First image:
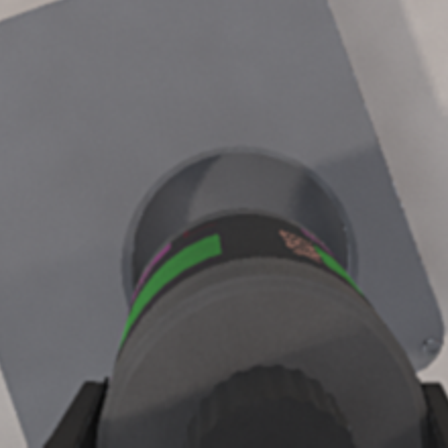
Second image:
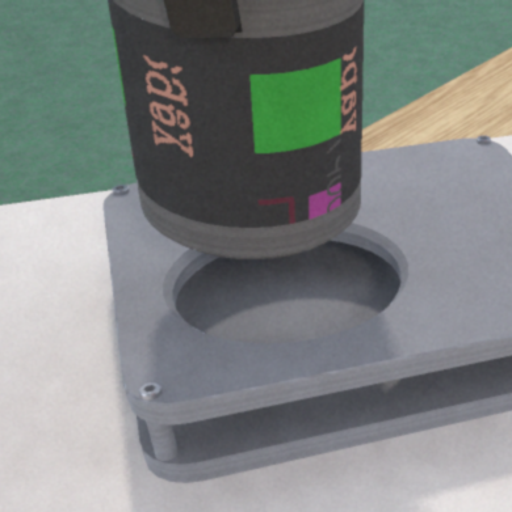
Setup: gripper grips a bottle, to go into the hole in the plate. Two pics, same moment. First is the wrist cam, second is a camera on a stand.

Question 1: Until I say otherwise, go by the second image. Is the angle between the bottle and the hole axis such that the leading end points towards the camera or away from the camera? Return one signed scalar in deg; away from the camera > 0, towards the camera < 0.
+6
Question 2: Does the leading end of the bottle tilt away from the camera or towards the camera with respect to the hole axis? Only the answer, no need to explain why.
away
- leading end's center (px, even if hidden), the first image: (241, 319)
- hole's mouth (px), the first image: (240, 265)
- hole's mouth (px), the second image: (288, 274)
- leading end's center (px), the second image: (253, 202)
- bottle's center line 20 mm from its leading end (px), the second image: (248, 128)
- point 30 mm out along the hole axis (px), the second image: (272, 167)
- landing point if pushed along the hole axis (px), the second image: (265, 275)
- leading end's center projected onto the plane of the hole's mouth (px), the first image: (242, 287)
